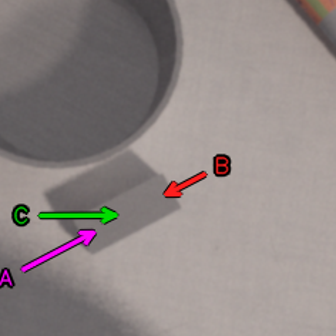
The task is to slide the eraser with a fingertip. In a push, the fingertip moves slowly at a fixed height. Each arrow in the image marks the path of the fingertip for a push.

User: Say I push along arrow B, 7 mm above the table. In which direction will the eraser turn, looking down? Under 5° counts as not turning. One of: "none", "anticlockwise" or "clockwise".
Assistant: none
